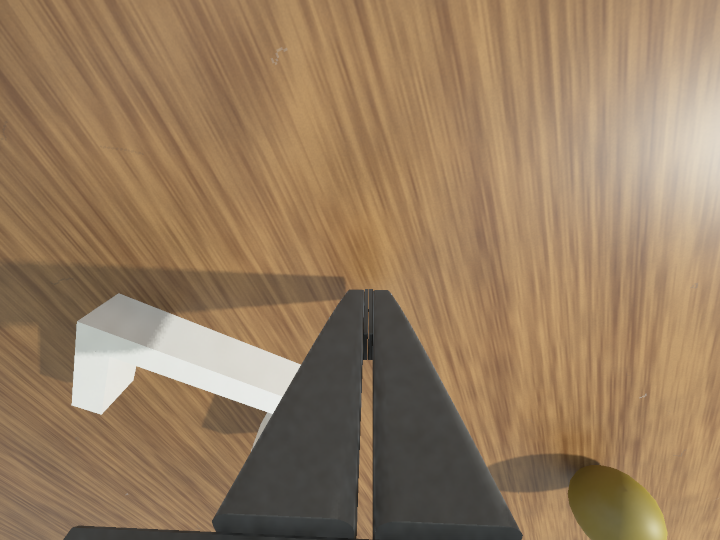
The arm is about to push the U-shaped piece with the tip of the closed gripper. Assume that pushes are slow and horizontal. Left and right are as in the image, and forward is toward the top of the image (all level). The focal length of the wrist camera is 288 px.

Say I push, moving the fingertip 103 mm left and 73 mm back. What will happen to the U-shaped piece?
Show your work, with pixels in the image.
The push goes from [368, 300] to [186, 404].
In the image, it goes mostly left.
The center of mass is at [204, 377].
The push's line passes below the center of mass.
Pushing left, below the center of mass, turns it clockwise.
Answer: It slides, and turns clockwise by about 30° (seen from above).

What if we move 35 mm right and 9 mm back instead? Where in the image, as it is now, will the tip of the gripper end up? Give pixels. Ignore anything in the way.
[445, 318]

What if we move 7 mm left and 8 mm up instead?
[350, 310]

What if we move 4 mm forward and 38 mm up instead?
[367, 352]
